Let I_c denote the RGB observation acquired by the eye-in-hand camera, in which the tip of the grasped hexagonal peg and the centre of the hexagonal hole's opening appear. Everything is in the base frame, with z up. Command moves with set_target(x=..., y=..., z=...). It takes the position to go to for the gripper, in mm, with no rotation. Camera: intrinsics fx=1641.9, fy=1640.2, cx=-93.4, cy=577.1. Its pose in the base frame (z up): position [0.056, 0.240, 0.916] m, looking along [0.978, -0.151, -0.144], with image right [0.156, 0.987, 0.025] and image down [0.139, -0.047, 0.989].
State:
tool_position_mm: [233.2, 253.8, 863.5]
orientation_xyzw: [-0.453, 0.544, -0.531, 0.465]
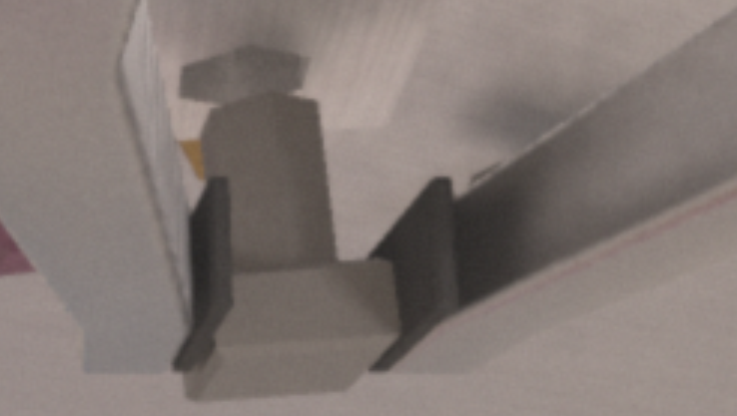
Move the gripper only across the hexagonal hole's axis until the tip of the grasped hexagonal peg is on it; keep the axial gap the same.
set_target(x=229.9, y=252.2, z=863.5)
